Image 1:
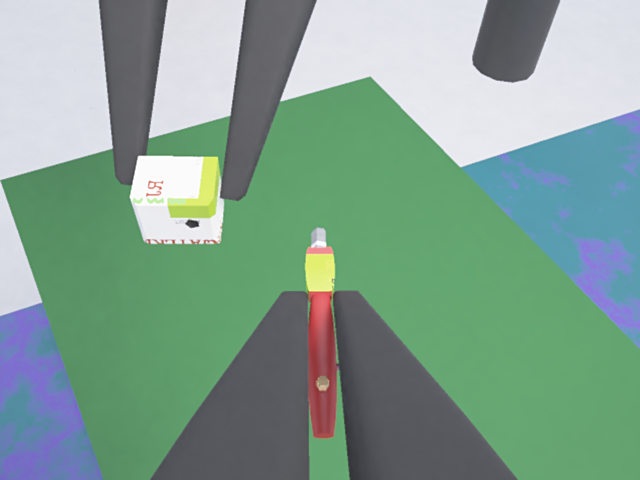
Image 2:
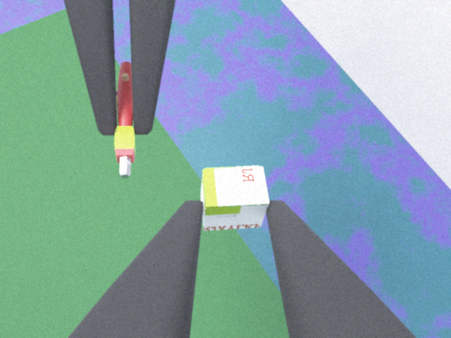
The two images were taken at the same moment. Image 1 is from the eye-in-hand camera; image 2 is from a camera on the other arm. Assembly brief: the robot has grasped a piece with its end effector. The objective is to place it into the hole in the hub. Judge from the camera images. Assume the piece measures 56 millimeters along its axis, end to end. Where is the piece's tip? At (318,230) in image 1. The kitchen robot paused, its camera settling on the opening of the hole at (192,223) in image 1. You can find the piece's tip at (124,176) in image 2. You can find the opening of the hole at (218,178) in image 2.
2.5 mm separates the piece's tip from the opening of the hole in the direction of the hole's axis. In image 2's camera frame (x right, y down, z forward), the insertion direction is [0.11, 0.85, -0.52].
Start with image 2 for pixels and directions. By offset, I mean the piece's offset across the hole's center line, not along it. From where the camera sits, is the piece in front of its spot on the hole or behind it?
in front
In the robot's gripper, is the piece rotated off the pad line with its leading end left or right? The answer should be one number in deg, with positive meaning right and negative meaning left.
0
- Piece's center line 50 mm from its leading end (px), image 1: (323,410)
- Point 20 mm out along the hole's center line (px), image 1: (184,286)
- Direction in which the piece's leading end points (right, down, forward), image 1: [-0.02, -0.80, 0.59]
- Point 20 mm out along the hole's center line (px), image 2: (213,134)
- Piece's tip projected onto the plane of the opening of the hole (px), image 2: (124,182)
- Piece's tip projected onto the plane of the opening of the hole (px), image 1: (318,223)
